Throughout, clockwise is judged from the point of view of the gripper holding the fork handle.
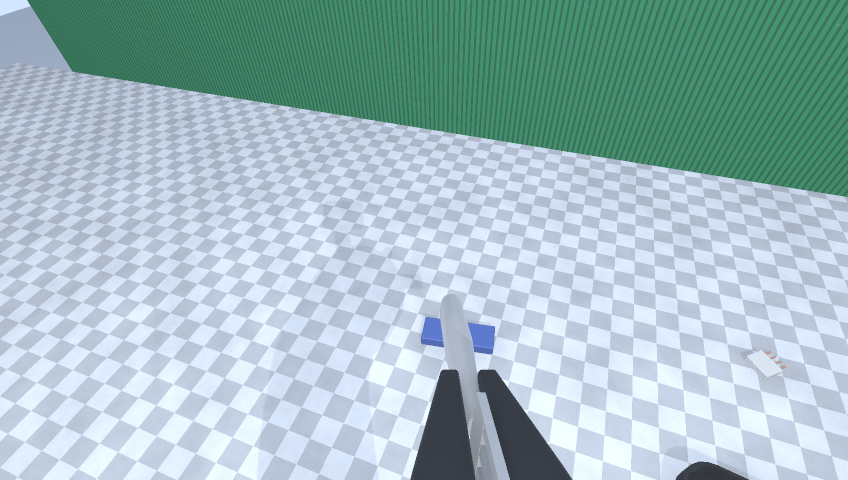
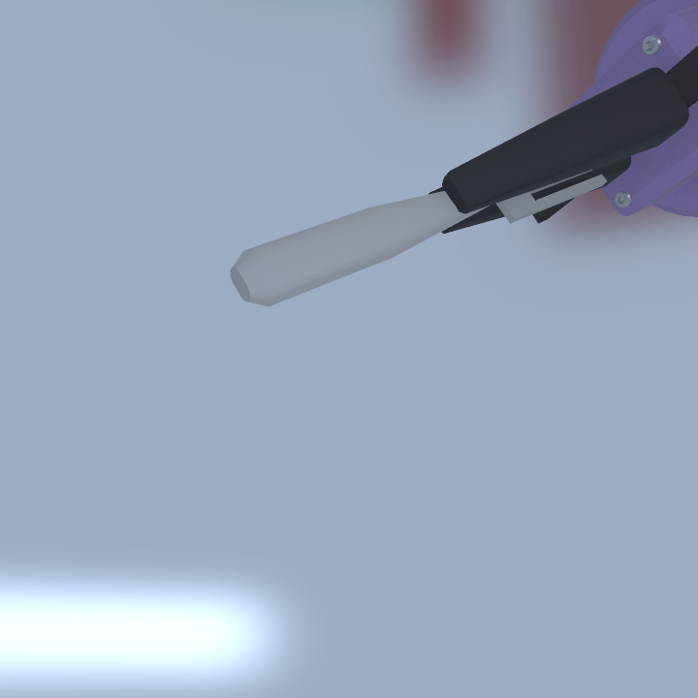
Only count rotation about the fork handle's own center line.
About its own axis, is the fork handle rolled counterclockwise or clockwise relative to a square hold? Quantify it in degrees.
6 degrees clockwise
